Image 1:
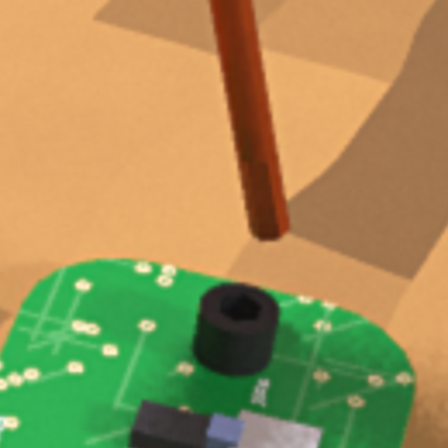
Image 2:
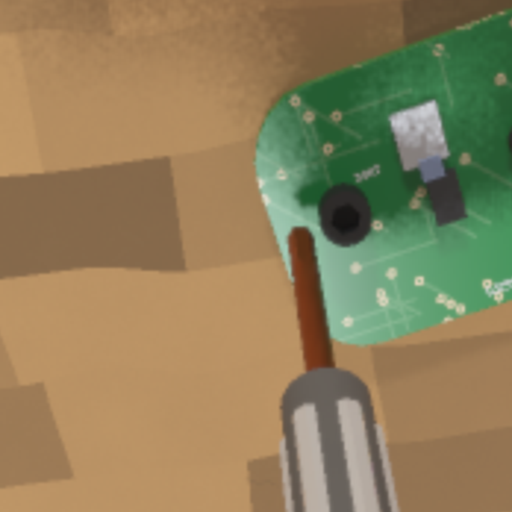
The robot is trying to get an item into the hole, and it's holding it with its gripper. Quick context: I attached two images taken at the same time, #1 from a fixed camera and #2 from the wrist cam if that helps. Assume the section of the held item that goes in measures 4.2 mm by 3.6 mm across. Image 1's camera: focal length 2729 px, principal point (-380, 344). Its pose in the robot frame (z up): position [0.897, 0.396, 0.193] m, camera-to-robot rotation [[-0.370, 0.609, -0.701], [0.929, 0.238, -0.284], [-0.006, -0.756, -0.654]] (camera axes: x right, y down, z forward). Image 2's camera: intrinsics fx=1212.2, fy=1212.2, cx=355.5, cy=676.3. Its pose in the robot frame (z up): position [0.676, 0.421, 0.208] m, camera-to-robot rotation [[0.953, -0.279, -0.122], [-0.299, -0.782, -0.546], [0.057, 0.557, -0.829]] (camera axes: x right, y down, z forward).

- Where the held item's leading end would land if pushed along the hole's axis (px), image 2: (299, 228)
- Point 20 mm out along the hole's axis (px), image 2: (352, 253)
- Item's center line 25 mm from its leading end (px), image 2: (314, 332)

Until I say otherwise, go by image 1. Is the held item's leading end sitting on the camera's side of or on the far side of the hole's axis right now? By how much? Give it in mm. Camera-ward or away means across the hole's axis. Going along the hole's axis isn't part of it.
7.2 mm to the far side

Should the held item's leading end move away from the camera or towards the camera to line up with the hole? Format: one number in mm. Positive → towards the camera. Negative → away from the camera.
7.2

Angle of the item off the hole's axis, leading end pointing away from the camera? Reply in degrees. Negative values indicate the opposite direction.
-4

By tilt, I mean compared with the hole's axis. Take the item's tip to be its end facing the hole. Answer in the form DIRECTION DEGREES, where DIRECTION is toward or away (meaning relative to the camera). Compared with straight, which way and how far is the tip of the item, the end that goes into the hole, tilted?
toward 4
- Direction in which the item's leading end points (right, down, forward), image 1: [0.27, 0.81, 0.52]
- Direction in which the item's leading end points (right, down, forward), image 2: [-0.11, -0.77, 0.63]

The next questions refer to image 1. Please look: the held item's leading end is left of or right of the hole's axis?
Right

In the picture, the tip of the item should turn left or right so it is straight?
left
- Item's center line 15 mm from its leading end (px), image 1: (249, 110)
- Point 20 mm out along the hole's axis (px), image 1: (268, 153)
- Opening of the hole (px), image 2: (345, 219)
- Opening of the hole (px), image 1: (239, 307)
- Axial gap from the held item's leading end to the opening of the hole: 4.7 mm
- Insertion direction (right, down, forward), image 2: [-0.06, -0.56, 0.83]
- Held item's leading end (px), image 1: (270, 233)
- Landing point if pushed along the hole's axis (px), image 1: (263, 268)

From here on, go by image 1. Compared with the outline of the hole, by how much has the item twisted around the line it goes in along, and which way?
Clockwise, 18°.

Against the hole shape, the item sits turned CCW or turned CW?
CW
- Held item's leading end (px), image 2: (300, 236)
